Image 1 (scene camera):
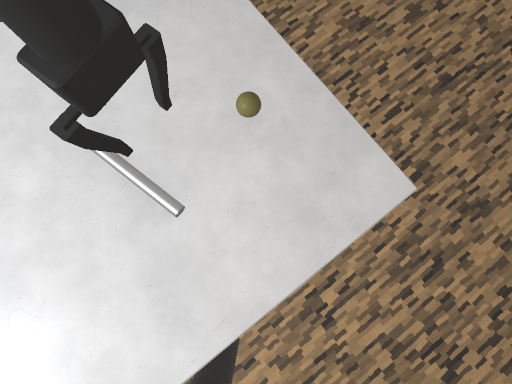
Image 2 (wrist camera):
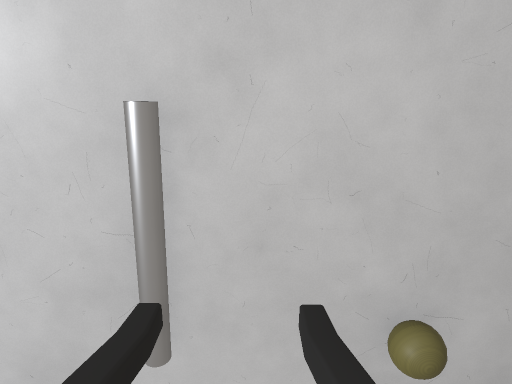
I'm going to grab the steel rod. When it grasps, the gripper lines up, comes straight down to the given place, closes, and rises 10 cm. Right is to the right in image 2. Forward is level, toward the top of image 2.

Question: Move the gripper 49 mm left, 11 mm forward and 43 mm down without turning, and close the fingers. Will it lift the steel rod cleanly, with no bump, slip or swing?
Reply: No.
